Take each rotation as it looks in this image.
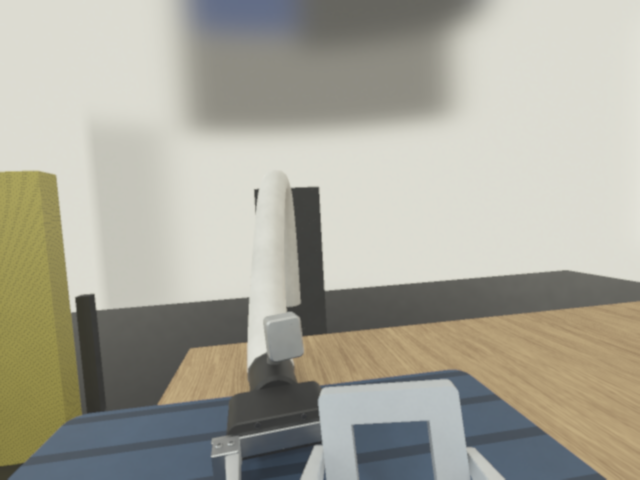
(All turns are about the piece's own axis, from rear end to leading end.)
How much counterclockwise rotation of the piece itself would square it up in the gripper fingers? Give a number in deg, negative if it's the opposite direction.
-4
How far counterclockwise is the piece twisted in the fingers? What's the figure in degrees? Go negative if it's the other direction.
4
